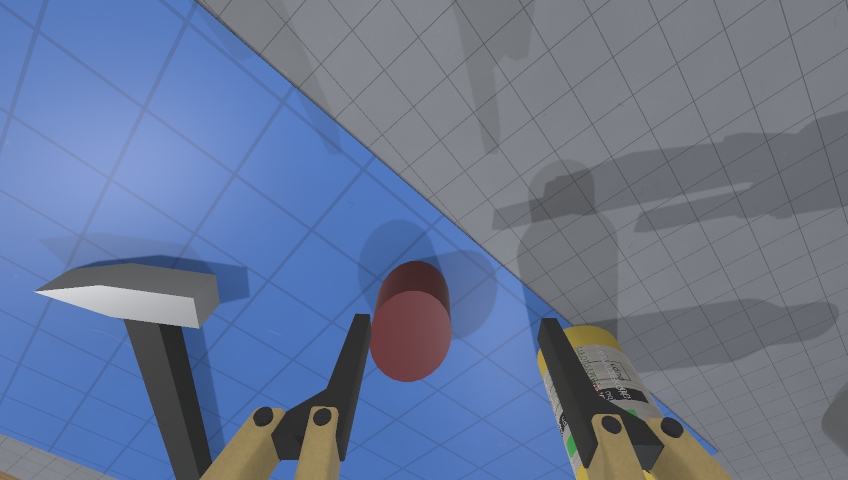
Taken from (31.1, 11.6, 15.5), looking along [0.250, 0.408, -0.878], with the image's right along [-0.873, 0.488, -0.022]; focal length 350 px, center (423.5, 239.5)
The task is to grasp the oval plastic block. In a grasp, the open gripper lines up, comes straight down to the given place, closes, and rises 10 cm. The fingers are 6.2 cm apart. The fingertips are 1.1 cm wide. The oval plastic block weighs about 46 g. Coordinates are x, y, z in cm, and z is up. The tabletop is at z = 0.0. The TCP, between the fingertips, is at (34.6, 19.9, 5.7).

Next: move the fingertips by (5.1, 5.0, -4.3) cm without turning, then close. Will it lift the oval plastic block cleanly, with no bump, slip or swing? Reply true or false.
false

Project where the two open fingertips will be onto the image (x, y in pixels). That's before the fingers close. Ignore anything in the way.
(355, 363) and (464, 366)

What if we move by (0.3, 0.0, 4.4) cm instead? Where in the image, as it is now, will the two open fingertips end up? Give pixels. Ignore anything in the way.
(336, 443) and (573, 450)

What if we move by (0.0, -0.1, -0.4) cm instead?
(370, 316) and (535, 319)

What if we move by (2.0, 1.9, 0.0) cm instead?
(356, 374) and (509, 378)
